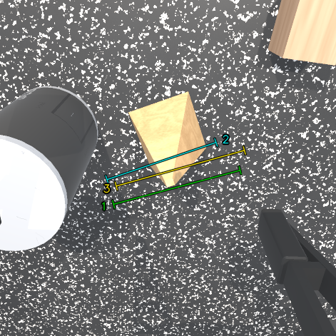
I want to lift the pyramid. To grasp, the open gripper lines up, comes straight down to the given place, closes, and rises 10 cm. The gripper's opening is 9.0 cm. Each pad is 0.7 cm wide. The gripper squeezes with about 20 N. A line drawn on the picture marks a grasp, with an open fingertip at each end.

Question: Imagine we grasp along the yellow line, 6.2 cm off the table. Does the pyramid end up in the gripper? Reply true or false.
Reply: true
